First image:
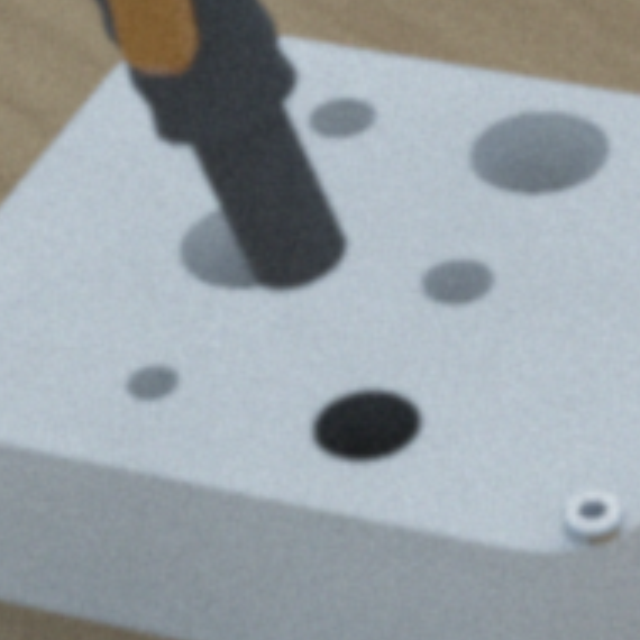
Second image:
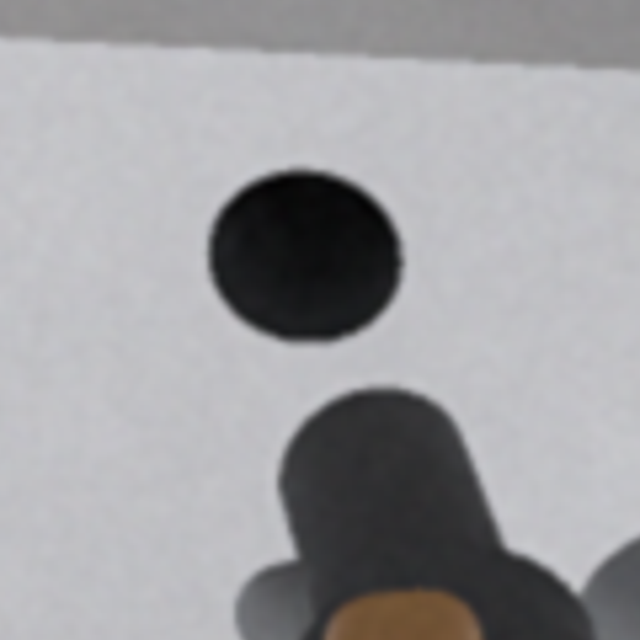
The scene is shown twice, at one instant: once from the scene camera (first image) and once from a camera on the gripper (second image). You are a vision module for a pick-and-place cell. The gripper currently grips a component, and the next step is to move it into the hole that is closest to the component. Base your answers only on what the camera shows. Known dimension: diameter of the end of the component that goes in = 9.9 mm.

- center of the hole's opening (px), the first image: (366, 425)
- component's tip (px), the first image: (302, 262)
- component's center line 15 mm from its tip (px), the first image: (243, 138)
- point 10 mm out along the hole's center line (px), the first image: (355, 349)
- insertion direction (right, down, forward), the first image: [0.04, 0.75, 0.66]
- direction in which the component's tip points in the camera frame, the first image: [0.29, 0.76, 0.58]
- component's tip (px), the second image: (371, 467)
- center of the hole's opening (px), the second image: (305, 257)
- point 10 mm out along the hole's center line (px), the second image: (283, 345)
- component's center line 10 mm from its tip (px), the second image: (406, 573)
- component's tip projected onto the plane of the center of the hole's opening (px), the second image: (402, 297)
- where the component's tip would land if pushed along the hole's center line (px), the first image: (325, 401)
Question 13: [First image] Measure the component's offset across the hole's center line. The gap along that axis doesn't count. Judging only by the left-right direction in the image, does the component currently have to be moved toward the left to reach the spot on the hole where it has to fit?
No
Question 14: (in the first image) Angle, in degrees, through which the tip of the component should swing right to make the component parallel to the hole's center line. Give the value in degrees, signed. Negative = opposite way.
-13.9
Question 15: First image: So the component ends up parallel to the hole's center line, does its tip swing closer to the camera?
no
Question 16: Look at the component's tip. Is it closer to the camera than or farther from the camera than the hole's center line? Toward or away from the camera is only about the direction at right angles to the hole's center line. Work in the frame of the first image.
farther
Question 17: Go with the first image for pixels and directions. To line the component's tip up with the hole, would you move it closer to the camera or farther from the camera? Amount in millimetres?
4.7 mm closer
